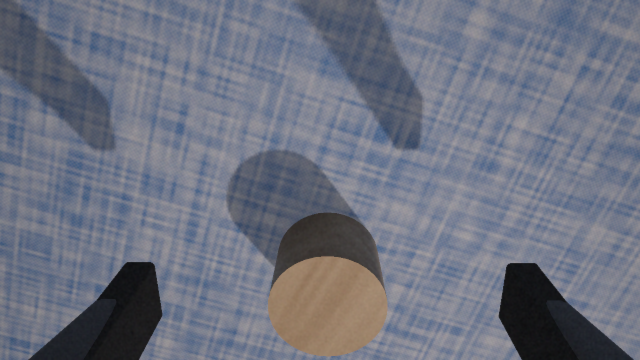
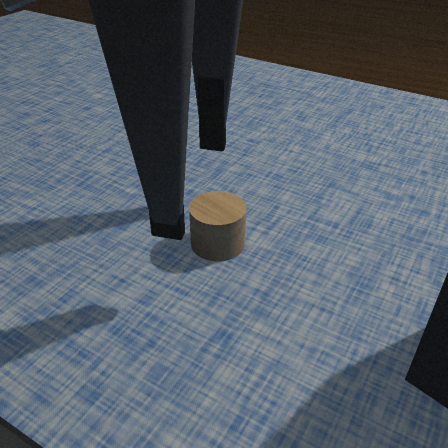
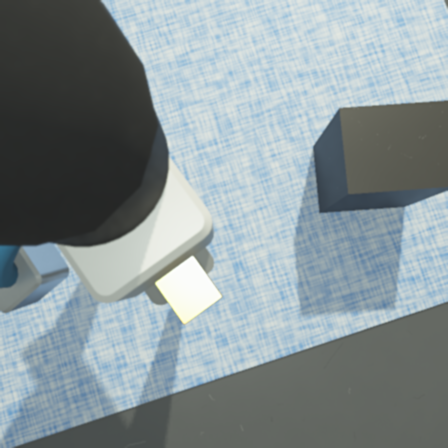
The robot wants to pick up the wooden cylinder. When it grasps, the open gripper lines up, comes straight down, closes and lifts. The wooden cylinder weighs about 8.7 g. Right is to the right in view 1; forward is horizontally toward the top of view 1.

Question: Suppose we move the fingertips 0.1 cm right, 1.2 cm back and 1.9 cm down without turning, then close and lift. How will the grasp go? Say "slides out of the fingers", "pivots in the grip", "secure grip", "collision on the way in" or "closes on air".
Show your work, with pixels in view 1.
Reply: Open fingertips: [193, 287] and [471, 288]
Their height above the table: 1.5 cm
Way in: clear.
The fingers overlap it by 0.8 cm from their tips.
Width at the pads: 2.7 cm
Once gripped, the pads press on it head-on.
Weight: about 8.7 g
Center of mass: [327, 280], 0.0 cm horizontally from the middle of where it's gripped
The pads can hold that.
Answer: secure grip
